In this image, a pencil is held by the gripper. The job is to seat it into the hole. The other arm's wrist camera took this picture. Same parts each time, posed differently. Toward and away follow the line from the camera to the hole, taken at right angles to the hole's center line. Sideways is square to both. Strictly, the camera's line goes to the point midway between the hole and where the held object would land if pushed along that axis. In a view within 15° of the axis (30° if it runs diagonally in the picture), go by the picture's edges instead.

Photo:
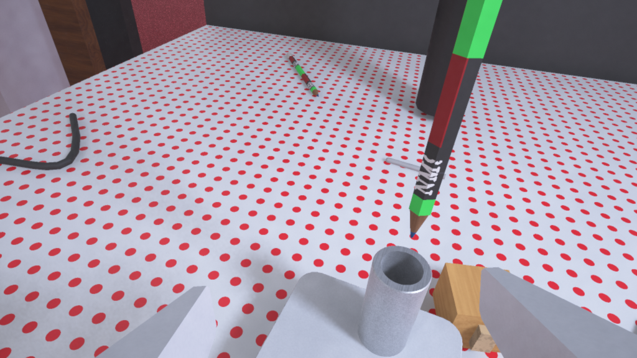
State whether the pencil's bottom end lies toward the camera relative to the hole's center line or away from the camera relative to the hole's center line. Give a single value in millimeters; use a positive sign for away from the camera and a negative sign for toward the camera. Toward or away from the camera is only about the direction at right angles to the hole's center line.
-1
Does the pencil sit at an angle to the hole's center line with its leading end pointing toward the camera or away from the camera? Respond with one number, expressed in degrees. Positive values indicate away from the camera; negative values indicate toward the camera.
0
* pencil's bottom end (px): (411, 237)
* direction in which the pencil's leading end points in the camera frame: [-0.06, 0.80, 0.60]

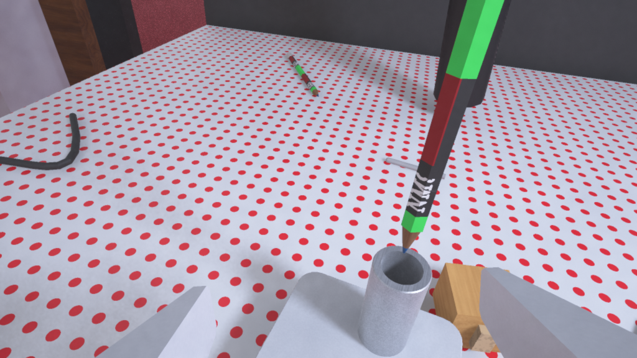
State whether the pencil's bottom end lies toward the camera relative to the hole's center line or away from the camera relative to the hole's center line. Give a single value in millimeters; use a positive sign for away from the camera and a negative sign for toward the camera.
-6
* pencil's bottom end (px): (403, 252)
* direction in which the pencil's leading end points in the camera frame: [-0.07, 0.80, 0.60]

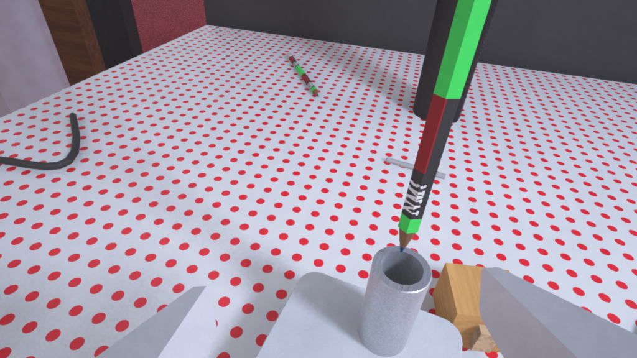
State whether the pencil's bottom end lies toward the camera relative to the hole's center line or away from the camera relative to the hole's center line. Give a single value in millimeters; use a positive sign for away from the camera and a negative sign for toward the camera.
2
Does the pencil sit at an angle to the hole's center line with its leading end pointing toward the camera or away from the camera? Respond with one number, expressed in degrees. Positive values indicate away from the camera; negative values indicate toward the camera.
0
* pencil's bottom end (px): (401, 251)
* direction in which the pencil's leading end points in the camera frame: [-0.06, 0.80, 0.60]

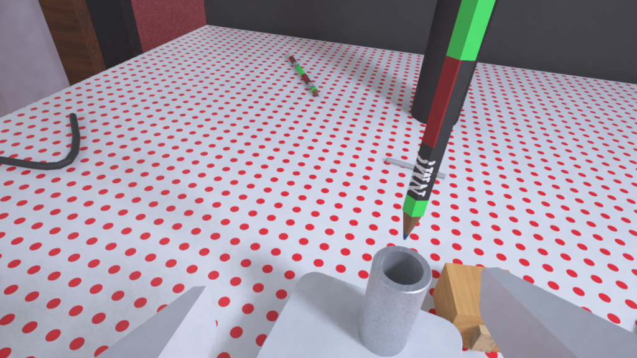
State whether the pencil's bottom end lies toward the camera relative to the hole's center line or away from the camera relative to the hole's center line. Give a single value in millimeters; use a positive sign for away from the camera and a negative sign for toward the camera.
-1
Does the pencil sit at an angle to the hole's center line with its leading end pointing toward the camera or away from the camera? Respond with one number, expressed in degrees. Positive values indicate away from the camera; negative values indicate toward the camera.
-3
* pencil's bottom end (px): (404, 239)
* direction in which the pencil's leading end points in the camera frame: [-0.09, 0.82, 0.56]

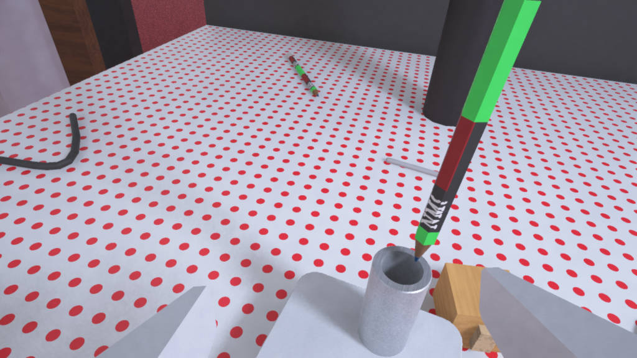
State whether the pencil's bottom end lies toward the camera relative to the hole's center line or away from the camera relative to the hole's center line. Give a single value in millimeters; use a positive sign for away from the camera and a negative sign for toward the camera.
5
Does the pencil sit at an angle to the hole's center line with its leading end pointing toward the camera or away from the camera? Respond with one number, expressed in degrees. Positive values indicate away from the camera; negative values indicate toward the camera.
1
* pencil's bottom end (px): (415, 260)
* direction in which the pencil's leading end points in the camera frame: [-0.08, 0.78, 0.62]

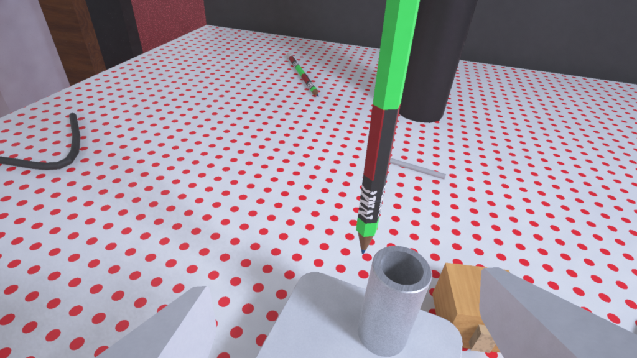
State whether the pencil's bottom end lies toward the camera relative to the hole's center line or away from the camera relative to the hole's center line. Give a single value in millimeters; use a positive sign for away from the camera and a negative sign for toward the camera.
0
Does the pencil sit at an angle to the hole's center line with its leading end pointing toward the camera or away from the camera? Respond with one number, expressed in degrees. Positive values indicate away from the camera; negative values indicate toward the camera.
2
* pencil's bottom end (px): (362, 253)
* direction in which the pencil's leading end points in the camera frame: [-0.03, 0.79, 0.61]

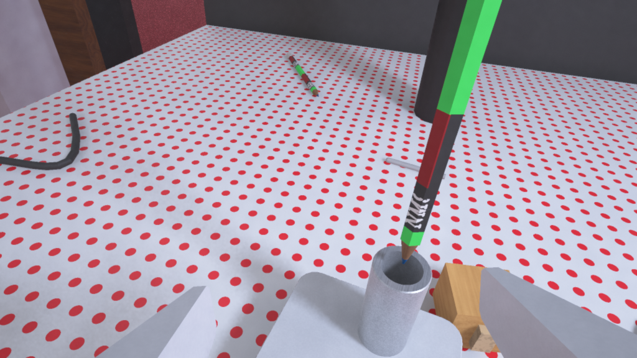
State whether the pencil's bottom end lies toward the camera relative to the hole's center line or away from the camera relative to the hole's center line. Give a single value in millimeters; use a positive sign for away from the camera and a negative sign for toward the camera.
0
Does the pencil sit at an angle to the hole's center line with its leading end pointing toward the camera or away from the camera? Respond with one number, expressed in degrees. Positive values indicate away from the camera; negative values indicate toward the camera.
0
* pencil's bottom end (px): (403, 263)
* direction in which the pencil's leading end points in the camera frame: [-0.06, 0.80, 0.60]

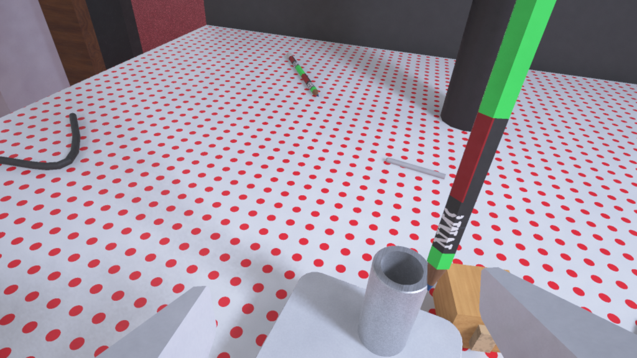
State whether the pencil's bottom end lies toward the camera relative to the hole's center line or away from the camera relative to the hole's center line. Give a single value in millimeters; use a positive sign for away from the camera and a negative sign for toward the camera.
-10
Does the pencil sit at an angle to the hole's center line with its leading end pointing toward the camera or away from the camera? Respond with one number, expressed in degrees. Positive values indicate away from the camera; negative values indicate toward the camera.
-5
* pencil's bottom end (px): (428, 289)
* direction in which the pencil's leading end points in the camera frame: [-0.09, 0.85, 0.52]
